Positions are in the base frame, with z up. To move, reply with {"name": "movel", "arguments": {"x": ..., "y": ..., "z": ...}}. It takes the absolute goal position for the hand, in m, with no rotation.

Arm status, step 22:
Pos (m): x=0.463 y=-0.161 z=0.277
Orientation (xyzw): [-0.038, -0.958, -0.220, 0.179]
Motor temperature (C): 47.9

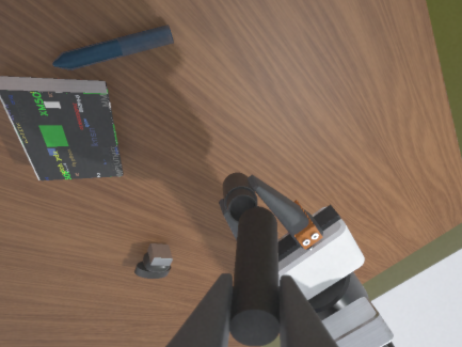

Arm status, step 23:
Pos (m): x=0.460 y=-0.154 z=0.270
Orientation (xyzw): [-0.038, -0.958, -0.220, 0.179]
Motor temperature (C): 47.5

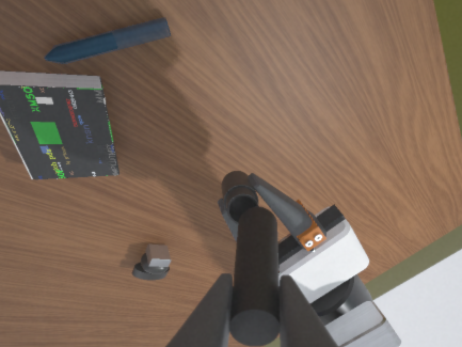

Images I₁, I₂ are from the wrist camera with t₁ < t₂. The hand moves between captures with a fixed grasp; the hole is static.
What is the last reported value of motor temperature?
47.5 C
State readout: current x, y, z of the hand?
x=0.460 y=-0.154 z=0.270
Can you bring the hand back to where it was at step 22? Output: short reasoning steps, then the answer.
Now at x=0.460 y=-0.154 z=0.270
Move by x=0.003 y=-0.007 z=0.007
x: 0.460 + 0.003 = 0.463
y: -0.154 - 0.007 = -0.161
z: 0.270 + 0.007 = 0.277
Answer: {"name": "movel", "arguments": {"x": 0.463, "y": -0.161, "z": 0.277}}
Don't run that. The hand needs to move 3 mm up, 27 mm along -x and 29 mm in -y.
{"name": "movel", "arguments": {"x": 0.433, "y": -0.183, "z": 0.273}}
